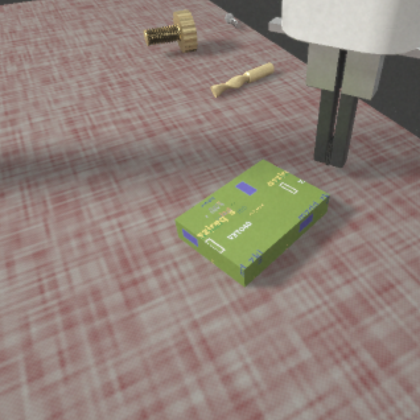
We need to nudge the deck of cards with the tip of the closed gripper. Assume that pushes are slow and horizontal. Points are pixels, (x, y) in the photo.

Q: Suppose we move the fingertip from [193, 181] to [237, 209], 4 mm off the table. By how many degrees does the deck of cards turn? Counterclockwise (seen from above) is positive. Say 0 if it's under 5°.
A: 0
